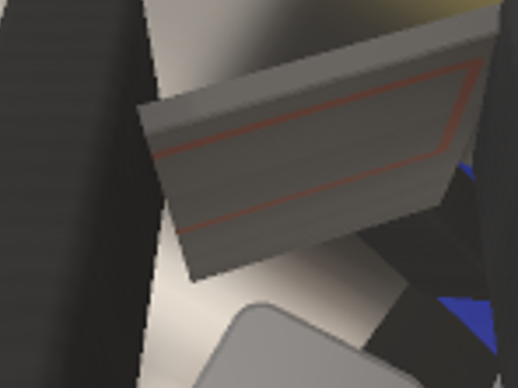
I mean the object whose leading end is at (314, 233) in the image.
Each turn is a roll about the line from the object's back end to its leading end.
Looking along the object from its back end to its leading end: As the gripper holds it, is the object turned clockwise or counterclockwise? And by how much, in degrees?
counterclockwise, 20 deg
